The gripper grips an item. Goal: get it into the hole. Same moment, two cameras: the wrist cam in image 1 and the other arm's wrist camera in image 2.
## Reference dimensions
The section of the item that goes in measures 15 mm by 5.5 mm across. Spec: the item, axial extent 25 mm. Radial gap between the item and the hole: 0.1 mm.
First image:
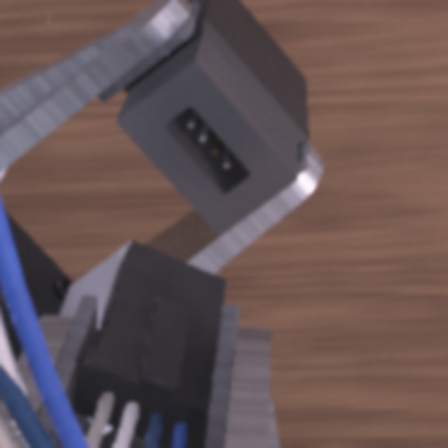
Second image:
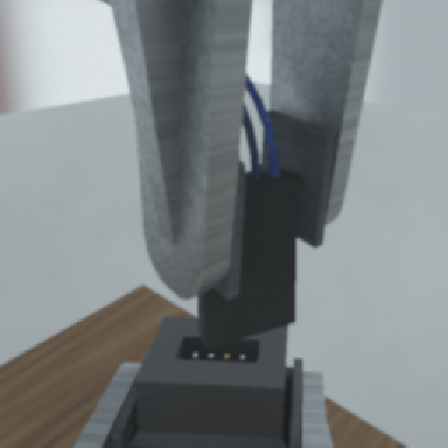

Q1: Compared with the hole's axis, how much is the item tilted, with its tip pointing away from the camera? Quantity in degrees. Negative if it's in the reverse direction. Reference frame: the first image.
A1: 4
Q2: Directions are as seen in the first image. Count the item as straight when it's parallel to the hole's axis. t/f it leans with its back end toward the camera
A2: true
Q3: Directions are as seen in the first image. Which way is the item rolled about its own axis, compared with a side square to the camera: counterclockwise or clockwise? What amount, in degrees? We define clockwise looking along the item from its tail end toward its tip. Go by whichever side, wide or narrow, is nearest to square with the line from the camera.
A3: 14° clockwise
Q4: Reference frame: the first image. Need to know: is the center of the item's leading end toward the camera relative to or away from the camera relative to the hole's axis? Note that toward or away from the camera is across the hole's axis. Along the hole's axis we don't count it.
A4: Away
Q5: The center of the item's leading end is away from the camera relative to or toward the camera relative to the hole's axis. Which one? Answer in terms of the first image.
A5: Away
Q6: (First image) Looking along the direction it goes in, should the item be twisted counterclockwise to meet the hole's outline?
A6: No.
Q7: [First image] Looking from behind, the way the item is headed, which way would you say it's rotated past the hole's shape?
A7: Counterclockwise.
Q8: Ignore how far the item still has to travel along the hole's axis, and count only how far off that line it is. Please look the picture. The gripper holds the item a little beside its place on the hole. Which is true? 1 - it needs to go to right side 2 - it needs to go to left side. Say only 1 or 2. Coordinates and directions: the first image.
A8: 1
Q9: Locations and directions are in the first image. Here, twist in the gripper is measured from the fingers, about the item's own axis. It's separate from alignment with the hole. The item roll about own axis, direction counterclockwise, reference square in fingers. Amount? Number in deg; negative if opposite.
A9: -22
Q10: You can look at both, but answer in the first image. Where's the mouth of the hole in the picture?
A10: [207, 150]
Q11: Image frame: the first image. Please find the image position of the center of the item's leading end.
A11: [171, 274]
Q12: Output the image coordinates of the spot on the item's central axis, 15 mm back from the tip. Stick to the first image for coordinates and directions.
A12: [157, 349]
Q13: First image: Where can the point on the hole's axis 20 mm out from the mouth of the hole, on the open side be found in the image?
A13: [192, 229]
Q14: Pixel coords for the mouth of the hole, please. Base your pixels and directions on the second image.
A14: [219, 349]
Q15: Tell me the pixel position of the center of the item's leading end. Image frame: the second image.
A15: [247, 326]
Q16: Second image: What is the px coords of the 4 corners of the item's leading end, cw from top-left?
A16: [197, 329], [283, 305], [296, 323], [205, 351]
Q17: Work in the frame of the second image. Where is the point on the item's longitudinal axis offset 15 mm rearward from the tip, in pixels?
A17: [247, 240]
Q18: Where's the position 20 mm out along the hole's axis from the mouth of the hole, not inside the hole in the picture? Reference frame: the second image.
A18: [220, 256]
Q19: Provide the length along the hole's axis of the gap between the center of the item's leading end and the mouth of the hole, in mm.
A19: 14
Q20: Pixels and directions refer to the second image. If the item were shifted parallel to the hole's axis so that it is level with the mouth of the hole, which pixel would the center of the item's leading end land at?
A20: [245, 396]
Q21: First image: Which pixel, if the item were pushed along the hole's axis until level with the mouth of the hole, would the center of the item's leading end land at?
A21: [184, 215]
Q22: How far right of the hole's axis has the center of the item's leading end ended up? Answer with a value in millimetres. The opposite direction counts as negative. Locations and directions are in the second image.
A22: 5
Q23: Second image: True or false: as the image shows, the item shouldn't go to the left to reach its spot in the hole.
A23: False
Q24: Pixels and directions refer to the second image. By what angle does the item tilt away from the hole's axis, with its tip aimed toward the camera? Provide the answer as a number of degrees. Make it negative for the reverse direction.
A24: 4
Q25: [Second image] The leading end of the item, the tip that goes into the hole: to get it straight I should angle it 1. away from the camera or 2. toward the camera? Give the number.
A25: 1
